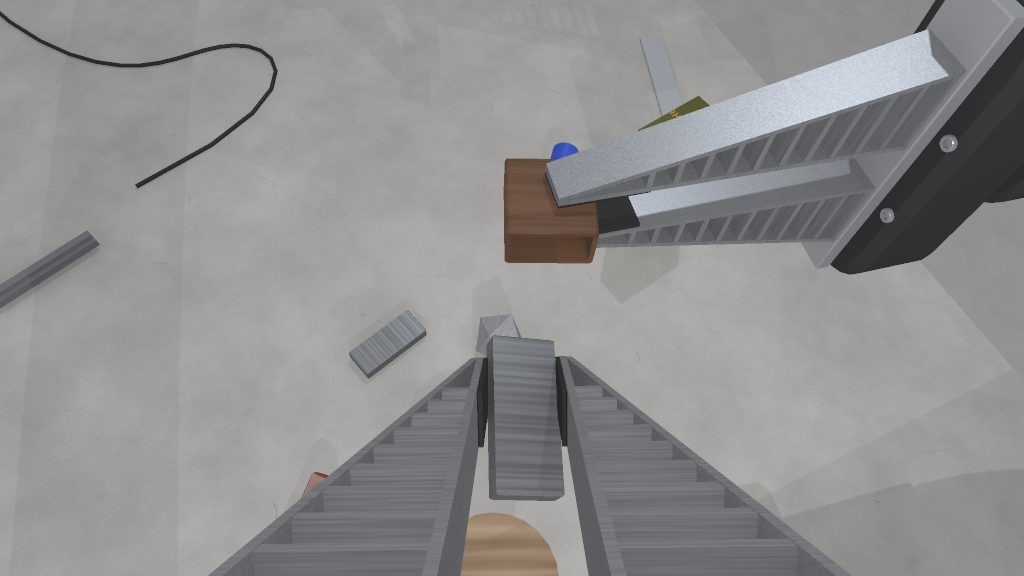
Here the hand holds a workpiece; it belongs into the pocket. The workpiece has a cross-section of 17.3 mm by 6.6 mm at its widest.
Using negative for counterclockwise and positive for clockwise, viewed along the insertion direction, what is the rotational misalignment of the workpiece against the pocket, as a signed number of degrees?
+15°

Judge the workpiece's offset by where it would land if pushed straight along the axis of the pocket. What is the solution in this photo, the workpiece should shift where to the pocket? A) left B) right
B

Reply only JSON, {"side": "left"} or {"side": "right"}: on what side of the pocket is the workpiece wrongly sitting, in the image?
{"side": "left"}

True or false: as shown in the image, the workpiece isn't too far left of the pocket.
False

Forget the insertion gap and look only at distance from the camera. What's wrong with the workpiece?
Too far from the camera.

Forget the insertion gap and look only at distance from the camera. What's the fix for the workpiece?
Move it toward the camera.

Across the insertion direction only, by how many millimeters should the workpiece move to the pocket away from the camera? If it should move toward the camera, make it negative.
-7 mm

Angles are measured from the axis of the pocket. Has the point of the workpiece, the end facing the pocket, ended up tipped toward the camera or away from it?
Toward the camera

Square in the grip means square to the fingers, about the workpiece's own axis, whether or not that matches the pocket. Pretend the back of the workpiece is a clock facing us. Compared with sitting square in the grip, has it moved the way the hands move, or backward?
It has moved the way the hands move, 18°.

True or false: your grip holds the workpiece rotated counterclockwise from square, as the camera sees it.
False
